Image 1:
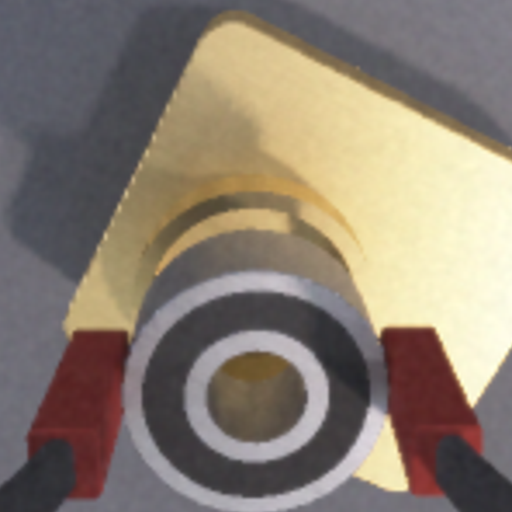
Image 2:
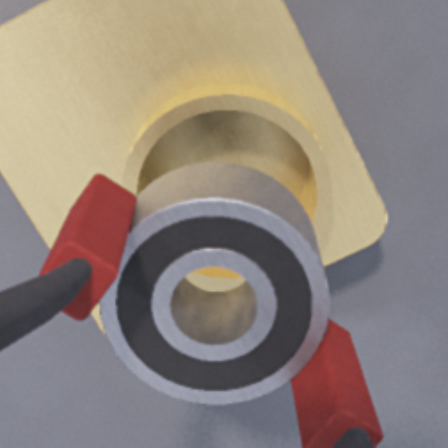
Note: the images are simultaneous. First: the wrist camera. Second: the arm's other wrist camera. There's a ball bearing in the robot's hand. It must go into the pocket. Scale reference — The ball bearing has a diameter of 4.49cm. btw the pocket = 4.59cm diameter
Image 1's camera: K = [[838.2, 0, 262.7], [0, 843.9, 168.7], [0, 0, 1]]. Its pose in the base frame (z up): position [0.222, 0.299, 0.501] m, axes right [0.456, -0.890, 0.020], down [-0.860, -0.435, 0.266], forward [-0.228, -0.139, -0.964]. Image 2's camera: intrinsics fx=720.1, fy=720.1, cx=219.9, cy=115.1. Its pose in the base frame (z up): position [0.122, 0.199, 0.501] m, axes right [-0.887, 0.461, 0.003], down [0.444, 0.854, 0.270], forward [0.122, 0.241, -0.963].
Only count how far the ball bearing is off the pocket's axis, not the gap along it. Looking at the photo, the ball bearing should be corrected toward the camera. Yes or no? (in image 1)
No

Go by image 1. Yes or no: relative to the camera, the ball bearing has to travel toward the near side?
No
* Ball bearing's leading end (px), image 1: x=253, y=341
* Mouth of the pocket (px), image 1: x=253, y=307
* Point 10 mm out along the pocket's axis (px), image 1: x=254, y=328
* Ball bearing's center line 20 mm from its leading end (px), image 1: x=256, y=395
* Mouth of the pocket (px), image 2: x=226, y=196
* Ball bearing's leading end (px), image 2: x=216, y=257
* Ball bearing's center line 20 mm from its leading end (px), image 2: x=214, y=304
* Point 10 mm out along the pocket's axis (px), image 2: x=227, y=212
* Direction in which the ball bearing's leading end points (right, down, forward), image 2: [0.02, -0.27, 0.96]
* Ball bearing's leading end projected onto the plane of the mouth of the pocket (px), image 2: x=216, y=211
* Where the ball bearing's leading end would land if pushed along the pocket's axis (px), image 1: x=252, y=287

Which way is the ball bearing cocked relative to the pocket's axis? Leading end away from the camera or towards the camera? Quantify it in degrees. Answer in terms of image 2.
0°

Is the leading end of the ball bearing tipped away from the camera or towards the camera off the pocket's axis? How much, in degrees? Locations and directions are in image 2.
0°
